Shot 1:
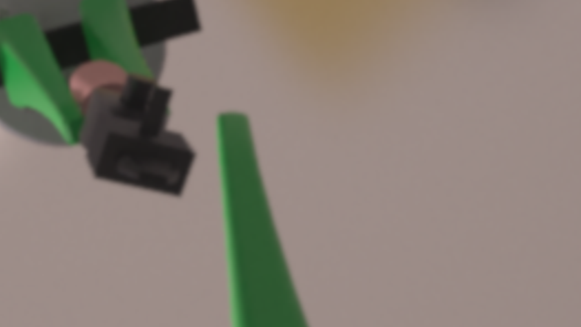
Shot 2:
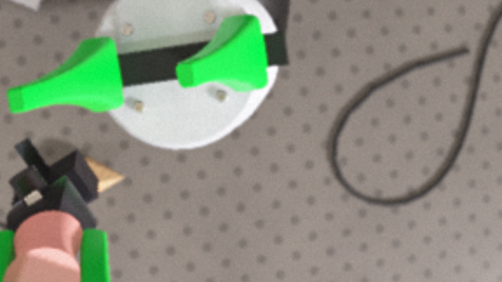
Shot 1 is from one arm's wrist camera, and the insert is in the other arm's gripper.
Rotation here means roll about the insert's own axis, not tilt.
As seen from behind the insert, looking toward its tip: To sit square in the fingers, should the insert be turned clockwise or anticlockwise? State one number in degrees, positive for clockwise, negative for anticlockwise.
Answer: 31
